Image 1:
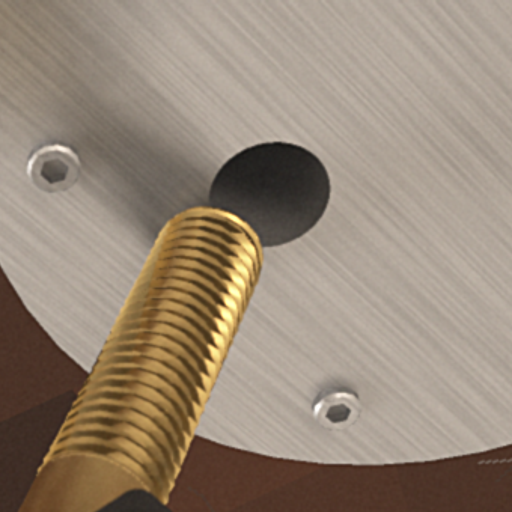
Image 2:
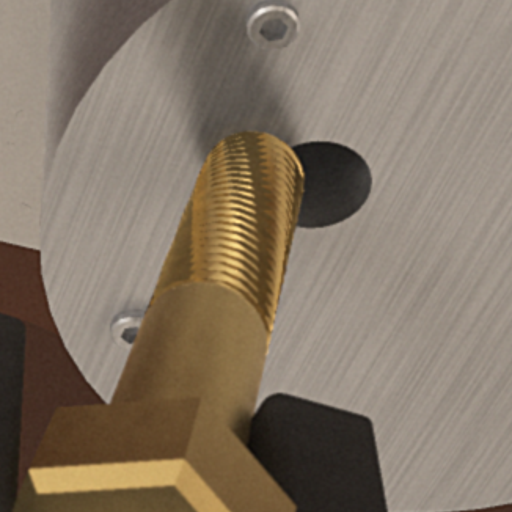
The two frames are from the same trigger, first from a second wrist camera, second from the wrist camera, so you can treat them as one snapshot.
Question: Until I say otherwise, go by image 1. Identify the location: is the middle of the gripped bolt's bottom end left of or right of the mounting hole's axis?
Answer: Left
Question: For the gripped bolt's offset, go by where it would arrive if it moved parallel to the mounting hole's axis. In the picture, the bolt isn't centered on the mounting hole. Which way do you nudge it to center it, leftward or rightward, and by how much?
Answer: Rightward, 6.2 mm
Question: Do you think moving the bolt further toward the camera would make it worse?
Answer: No
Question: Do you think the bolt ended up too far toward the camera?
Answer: No
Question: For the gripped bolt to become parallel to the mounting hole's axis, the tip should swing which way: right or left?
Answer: Left
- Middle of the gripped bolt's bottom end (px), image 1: [212, 250]
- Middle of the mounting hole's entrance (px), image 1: [269, 195]
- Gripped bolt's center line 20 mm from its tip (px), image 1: [151, 381]
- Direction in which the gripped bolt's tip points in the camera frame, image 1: [0.35, -0.61, 0.71]
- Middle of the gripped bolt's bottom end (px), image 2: [253, 177]
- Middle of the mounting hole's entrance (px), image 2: [315, 185]
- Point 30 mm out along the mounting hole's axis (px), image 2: [352, 415]
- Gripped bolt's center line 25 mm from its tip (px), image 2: [220, 285]
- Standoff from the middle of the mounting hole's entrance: 0.0018 m
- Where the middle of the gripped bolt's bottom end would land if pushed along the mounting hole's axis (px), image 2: [251, 165]
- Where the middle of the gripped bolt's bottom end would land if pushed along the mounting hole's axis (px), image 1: [209, 239]
